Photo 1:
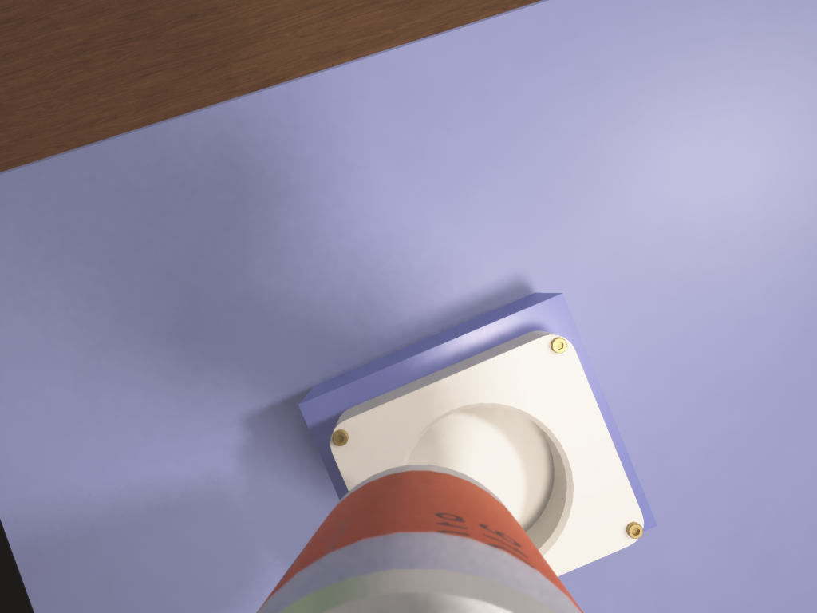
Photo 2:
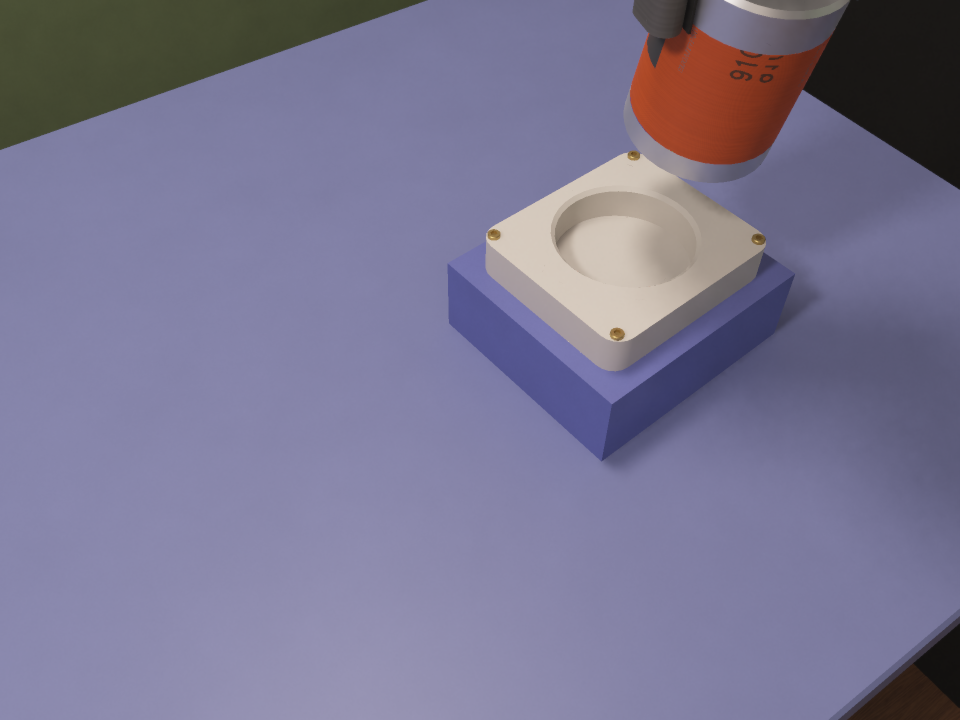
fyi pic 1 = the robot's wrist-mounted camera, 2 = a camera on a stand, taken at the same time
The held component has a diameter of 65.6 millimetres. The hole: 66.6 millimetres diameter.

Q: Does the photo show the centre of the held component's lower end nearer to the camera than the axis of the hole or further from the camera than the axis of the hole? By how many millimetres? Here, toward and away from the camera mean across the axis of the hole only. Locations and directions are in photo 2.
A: 19 mm further

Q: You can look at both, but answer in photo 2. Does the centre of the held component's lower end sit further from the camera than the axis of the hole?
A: Yes

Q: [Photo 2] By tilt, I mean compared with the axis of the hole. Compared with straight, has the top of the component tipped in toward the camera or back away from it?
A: It has tipped 8 degrees in toward the camera.

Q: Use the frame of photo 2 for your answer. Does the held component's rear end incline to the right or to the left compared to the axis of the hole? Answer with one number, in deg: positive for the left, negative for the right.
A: -8

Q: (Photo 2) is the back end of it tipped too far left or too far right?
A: right
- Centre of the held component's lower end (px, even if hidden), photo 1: x=420, y=579
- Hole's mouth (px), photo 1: x=485, y=490
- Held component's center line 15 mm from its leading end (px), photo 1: x=420, y=601
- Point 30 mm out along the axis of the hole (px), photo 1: x=502, y=527
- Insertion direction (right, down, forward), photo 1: [-0.03, -0.03, 1.00]
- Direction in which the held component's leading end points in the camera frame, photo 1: [0.02, 0.17, 0.99]
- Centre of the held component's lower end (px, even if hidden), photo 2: x=695, y=128
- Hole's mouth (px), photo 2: x=625, y=233
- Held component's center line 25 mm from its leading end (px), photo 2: x=713, y=85
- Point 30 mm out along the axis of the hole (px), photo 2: x=634, y=183
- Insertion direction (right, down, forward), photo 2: [-0.01, 0.65, 0.76]
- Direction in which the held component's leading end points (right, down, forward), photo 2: [-0.12, 0.50, 0.86]
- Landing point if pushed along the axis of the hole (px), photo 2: x=676, y=215
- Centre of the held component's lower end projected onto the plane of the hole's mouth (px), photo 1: x=414, y=503

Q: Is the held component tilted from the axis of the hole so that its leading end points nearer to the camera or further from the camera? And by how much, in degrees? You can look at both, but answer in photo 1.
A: 12° further

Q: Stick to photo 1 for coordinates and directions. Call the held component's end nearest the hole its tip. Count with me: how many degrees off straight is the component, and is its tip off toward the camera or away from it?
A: 12 degrees, away from the camera.
